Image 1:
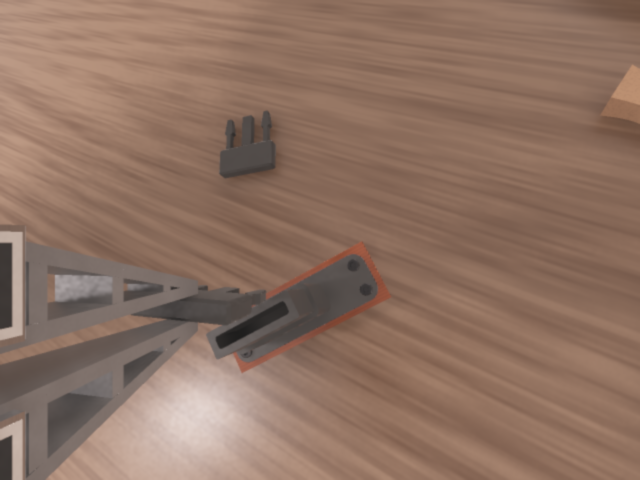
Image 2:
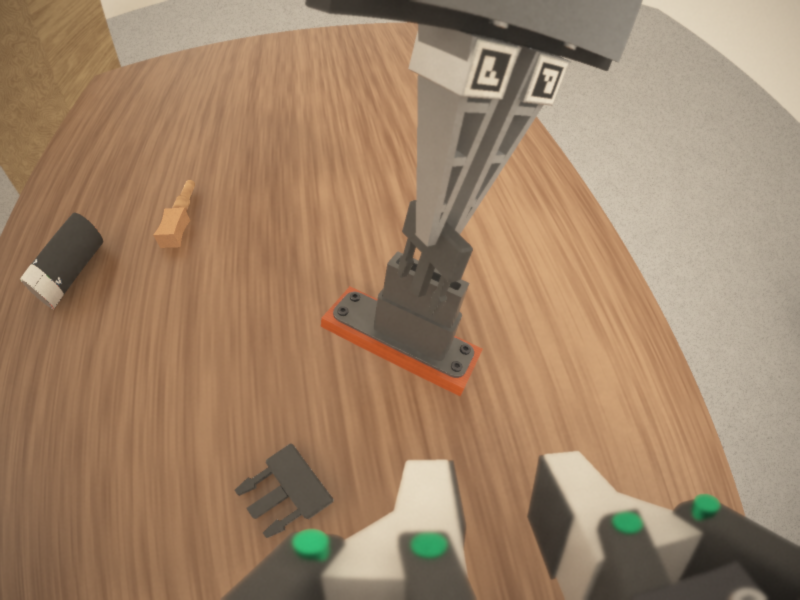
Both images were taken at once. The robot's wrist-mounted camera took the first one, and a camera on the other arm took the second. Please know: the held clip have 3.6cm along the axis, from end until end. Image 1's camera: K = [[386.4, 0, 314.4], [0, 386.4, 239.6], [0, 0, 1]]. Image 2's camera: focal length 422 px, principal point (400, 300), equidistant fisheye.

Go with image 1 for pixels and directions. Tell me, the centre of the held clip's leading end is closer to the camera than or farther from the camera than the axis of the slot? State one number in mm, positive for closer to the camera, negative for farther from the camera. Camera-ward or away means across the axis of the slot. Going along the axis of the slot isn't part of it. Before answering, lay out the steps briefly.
Image 1: leading end at (232, 292), slot at (251, 325)
Image 2: leading end at (417, 292), slot at (428, 273)
Let g be the gap along the axis, d the offset away from image 1's camera, and s the offset downward in image 1
s ≈ -13.4 mm
In image 1 it looks 3.6 mm out along the axis: 0.41 g + 0.9 d + 0.1 s = 3.6
In image 2 it looks -9.1 mm out along the axis: 0.75 g - 0.34 d + 0.57 s = -9.1
Solving: g = 0.4 mm, d = 5.3 mm
Final answer: -5.3
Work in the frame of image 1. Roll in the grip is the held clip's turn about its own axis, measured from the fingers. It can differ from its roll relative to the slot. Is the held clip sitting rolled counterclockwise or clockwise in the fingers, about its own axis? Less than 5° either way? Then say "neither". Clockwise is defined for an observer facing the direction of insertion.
neither
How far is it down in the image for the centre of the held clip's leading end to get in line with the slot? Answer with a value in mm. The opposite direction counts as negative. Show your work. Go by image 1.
Leading end at (232, 292), slot at (251, 325)
Gap along the axis ≈ 0.4 mm
Pushed straight in, it lands at (233, 292)
Its miss has a component of 35.8 px up in the image
Scale that way ≈ 2.67 px/mm
Offset = 35.8 / 2.67 = 13.4 mm
Final answer: 13.4
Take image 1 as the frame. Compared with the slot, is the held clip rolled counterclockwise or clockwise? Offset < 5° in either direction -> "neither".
clockwise
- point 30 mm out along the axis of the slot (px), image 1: (210, 337)
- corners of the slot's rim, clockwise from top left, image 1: (214, 337), (283, 300), (290, 313), (219, 350)
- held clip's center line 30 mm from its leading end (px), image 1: (188, 305)
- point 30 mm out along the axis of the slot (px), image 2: (441, 219)
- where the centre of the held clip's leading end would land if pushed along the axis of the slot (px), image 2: (417, 293)
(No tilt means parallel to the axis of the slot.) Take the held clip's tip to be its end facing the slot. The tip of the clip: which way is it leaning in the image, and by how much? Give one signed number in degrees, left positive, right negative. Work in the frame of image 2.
4°
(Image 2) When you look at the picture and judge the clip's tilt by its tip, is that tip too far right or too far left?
The tip is too far left.
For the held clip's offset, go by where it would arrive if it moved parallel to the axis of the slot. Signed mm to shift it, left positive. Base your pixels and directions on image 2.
-2.6 mm
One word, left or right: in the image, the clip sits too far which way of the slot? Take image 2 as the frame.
left
